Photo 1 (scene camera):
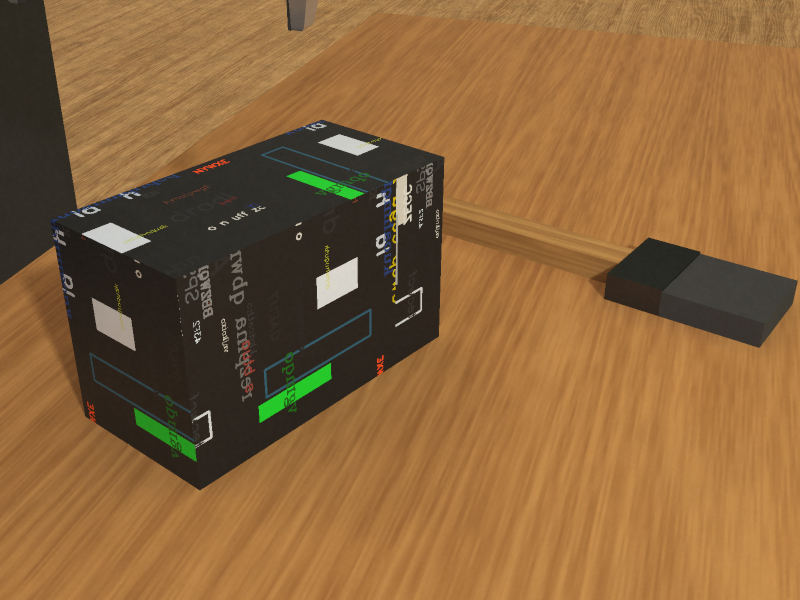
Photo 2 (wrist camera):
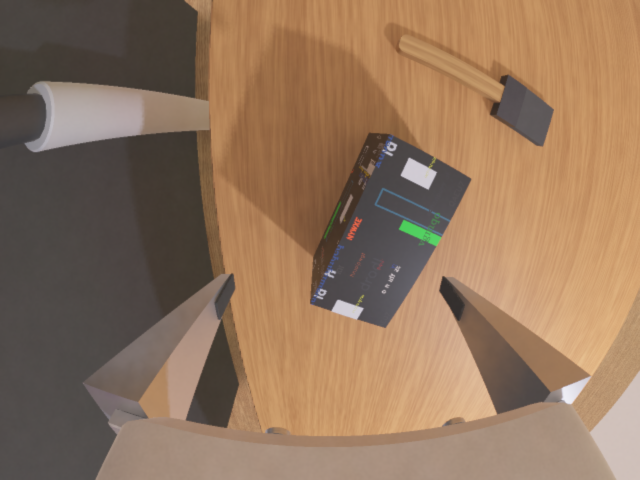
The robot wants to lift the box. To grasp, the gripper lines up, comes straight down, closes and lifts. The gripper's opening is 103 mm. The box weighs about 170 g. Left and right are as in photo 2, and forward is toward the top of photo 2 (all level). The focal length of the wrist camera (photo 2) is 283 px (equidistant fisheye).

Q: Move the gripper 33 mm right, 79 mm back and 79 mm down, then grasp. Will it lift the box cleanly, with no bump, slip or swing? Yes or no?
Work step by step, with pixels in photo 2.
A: Open fingertips: (310, 314) and (425, 312)
Their height above the table: 59 mm
Way in: clear.
The fingers overlap it by 22 mm from their tips.
They meet a corner or a slope.
That's too steep for friction to hold.
Answer: No
